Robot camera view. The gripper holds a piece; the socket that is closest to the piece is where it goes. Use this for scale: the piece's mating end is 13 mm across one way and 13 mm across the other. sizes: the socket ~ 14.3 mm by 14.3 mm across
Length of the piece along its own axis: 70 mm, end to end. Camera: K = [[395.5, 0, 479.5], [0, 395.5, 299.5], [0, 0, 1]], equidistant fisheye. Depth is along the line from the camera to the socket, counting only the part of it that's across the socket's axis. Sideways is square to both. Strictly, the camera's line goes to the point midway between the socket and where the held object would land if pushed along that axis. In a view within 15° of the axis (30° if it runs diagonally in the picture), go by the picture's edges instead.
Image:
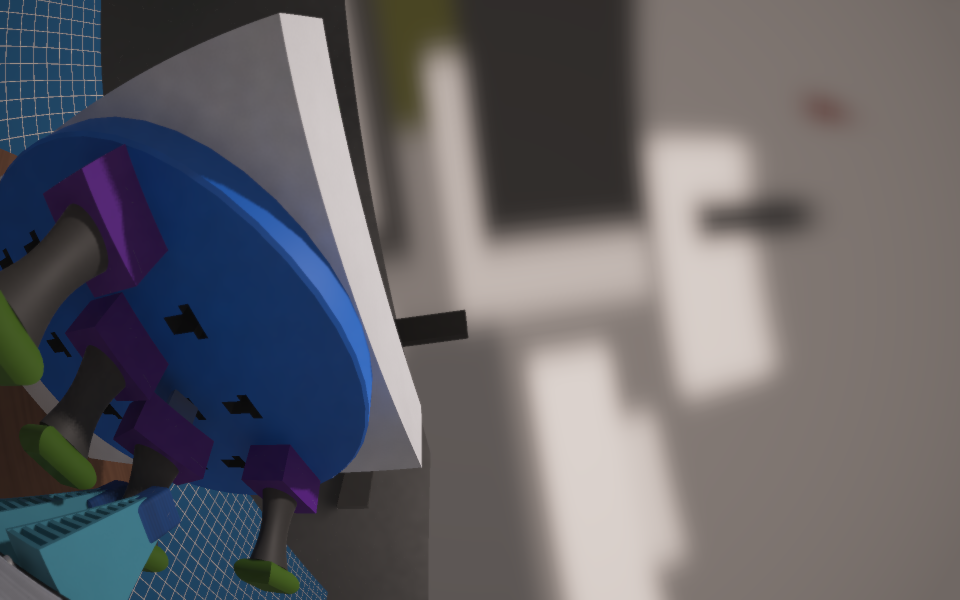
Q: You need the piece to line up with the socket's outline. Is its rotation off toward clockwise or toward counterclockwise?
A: It's off toward counterclockwise.
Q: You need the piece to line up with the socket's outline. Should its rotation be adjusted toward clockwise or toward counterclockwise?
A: It should be adjusted toward clockwise.
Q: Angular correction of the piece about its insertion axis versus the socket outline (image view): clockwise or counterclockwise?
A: clockwise
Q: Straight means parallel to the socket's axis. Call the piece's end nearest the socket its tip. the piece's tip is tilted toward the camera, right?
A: no
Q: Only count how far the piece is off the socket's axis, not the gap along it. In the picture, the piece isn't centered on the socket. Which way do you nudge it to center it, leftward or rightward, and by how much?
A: Rightward, 4 mm
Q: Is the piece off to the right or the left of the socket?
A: It's off to the left.
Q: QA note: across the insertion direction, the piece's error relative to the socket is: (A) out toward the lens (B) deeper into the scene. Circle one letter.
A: A
